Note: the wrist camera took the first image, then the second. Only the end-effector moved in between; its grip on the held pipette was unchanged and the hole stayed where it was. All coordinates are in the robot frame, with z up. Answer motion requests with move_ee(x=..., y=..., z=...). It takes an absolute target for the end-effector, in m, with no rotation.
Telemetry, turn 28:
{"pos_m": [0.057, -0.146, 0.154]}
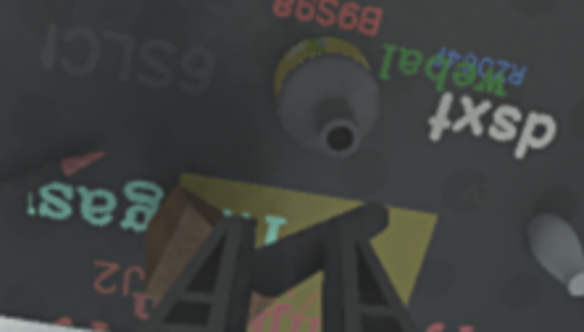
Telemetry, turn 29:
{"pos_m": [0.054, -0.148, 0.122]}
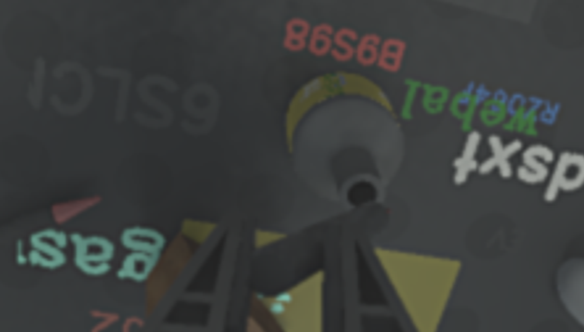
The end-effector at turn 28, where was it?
[0.057, -0.146, 0.154]
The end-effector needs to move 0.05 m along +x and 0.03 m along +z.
move_ee(x=0.104, y=-0.148, z=0.152)
